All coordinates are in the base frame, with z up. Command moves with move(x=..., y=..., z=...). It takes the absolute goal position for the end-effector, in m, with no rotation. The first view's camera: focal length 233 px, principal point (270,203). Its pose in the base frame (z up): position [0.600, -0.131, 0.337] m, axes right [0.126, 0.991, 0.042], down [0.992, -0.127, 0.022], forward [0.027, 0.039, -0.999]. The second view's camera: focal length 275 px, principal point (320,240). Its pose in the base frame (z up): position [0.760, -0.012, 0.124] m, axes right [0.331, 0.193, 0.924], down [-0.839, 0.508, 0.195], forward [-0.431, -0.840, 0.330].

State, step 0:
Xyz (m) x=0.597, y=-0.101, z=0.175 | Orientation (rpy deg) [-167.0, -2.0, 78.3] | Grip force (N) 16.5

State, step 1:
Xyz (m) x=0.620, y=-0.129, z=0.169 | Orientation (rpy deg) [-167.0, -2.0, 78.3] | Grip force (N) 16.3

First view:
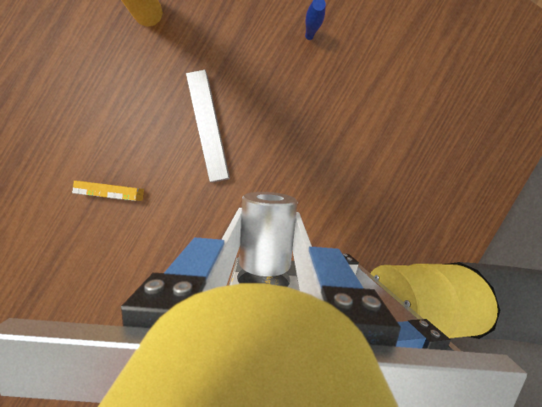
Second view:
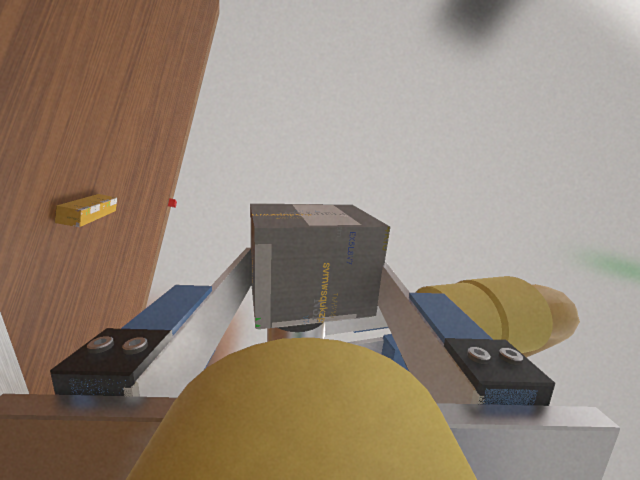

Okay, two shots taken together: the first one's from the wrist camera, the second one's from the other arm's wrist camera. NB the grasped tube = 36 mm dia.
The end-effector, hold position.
move(x=0.620, y=-0.129, z=0.169)
